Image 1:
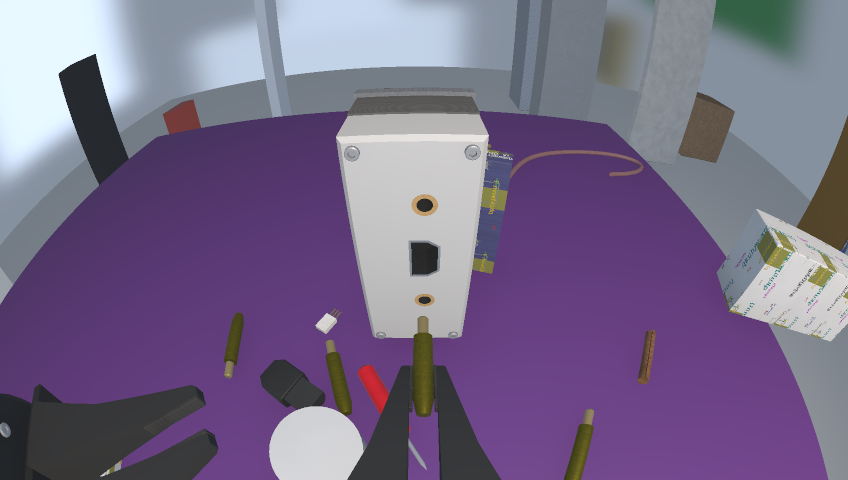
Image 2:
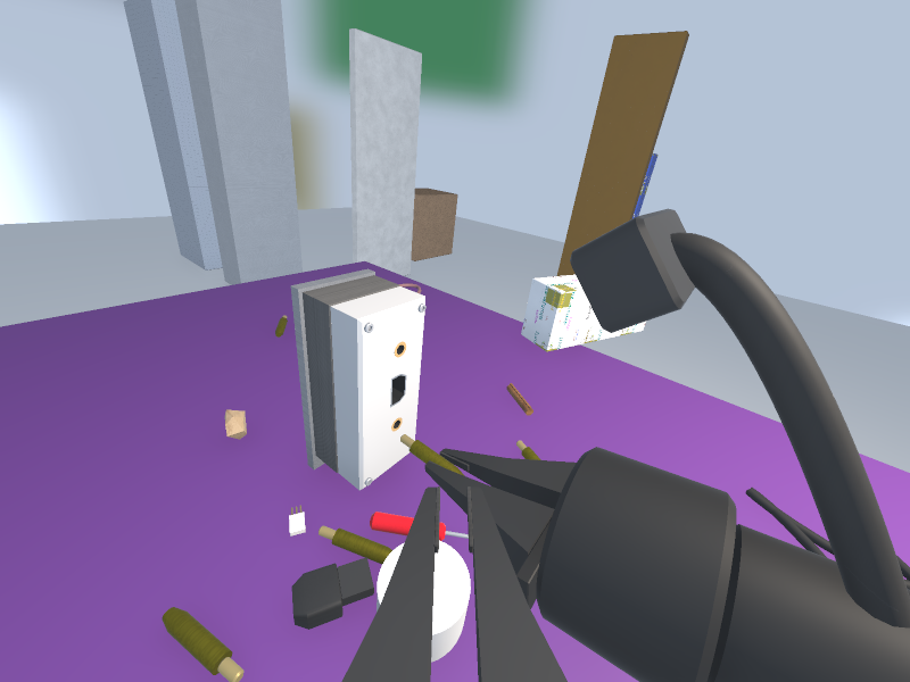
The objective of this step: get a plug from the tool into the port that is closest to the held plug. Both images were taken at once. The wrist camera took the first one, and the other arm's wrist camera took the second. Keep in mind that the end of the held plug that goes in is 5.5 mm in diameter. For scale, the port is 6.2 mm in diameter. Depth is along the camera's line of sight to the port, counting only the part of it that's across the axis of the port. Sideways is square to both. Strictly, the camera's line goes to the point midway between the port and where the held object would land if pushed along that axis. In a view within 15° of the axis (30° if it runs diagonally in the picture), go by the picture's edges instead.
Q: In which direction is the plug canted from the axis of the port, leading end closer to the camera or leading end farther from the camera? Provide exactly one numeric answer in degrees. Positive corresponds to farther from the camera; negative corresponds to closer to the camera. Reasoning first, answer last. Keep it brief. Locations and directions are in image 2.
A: If it were straight, the plug would be seen about 60° from end-on
It's seen about 62° from end-on
Its rear end leans 62 - 60 = 2° farther from the camera, so its leading end points closer to the camera
=> -2
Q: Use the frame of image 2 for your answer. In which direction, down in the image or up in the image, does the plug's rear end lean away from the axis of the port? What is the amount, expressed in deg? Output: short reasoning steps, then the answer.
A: Leading end at (402, 437)
30 mm back along its center line: (437, 462)
If it were straight, that would be at (437, 460)
The difference has a component of 1.6 px down in the image
At about 1.69 px/mm, that's 1.6 / 1.69 = 0.9 mm
Its rear end leans asin(0.9 / 30) = 2° that way, so its leading end points up in the image
=> Down, 2°
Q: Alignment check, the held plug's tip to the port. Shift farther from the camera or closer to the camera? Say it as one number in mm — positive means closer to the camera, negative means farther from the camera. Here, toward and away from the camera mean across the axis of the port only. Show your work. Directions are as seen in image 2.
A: Image 2: leading end at (402, 437), port at (396, 424)
Image 1: leading end at (422, 317), port at (424, 300)
Let g be the gap along the axis, d the offset away from image 2's camera, and s the offset downward in image 2
s ≈ 4.9 mm
In image 2 it looks 7.5 mm out along the axis: 0.85 g + 0.52 d - 0.01 s = 7.5
In image 1 it looks -1.0 mm across the axis (right is positive): 0.63 d - 0.77 s = -1.0
Solving: g = 6.2 mm, d = 4.4 mm
=> 4.4
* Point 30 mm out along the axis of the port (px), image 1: (425, 353)
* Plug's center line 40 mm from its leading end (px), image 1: (423, 393)
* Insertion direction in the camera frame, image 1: [-0.01, -0.66, 0.75]
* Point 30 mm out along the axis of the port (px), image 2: (431, 446)
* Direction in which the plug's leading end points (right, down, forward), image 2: [-0.79, -0.39, 0.48]
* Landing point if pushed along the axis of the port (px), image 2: (395, 432)
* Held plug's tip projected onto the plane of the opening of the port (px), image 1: (422, 308)
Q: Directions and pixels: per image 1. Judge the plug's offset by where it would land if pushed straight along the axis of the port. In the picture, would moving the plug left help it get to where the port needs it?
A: No
